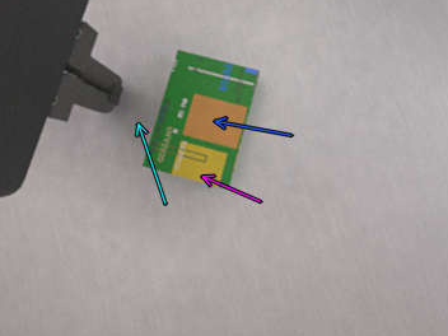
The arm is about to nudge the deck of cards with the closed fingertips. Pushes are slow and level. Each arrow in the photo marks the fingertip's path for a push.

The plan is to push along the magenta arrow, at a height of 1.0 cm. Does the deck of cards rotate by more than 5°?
Yes
